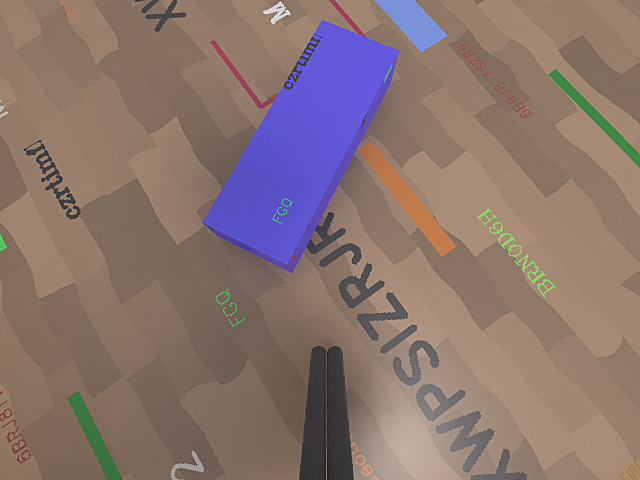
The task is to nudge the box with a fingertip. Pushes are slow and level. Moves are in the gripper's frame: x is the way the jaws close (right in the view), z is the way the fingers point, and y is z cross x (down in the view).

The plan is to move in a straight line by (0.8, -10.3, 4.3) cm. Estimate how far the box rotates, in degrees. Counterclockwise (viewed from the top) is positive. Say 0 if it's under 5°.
9

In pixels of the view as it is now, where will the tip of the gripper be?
(345, 111)

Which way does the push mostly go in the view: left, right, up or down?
up

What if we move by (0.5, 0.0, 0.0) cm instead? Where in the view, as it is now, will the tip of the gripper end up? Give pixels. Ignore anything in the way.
(339, 362)

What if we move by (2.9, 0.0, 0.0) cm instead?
(401, 363)

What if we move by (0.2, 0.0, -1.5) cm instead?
(332, 383)
